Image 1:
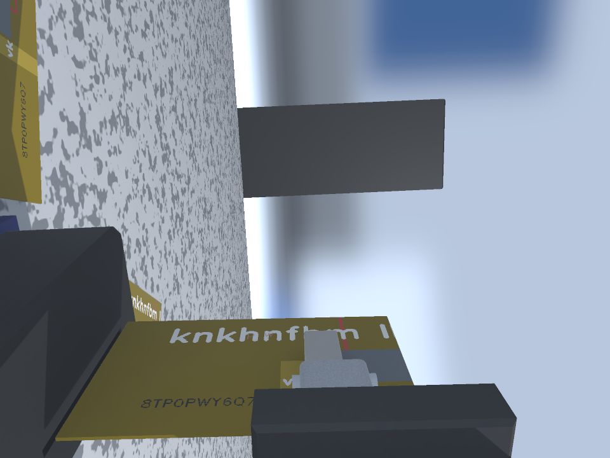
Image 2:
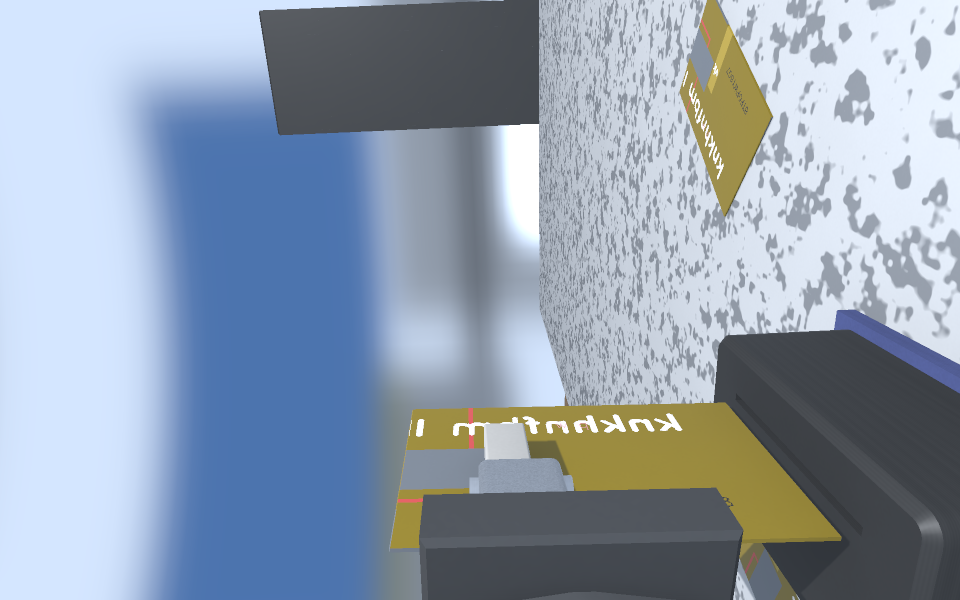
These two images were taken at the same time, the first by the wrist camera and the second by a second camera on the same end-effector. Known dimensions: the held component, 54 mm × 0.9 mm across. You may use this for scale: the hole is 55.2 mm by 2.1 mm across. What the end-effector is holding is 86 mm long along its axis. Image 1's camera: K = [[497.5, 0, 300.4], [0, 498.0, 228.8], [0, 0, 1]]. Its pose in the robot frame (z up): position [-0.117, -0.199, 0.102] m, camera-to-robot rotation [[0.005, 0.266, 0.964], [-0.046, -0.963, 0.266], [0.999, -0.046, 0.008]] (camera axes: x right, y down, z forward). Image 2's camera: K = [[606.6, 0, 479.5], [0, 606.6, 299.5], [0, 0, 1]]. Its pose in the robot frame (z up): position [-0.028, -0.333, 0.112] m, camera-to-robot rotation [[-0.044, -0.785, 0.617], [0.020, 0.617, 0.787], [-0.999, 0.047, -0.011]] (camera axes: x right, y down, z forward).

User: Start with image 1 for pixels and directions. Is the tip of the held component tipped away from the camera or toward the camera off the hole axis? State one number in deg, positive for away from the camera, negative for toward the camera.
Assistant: -1.0
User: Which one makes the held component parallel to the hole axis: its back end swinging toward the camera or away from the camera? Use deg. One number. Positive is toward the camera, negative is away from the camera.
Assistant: 1.0
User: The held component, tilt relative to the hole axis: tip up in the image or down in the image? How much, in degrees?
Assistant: up, 1.4°
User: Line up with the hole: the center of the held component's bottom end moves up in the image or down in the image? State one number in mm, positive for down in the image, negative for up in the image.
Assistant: 2.6
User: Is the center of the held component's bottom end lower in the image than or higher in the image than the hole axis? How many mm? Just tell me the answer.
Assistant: higher, 2.6 mm
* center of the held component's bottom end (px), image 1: [97, 370]
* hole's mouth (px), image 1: [89, 380]
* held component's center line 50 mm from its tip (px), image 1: [277, 366]
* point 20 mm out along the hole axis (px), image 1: [161, 376]
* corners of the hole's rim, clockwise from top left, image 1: [120, 327], [121, 333], [44, 456], [42, 449]
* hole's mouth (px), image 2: [787, 451]
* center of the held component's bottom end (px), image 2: [773, 459]
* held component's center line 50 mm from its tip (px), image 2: [559, 464]
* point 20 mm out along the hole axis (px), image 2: [700, 456]
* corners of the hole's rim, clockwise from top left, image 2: [736, 393], [861, 526], [860, 535], [736, 400]
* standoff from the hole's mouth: 2.4 mm
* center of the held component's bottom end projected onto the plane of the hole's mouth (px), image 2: [783, 458]
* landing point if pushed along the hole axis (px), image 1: [89, 370]
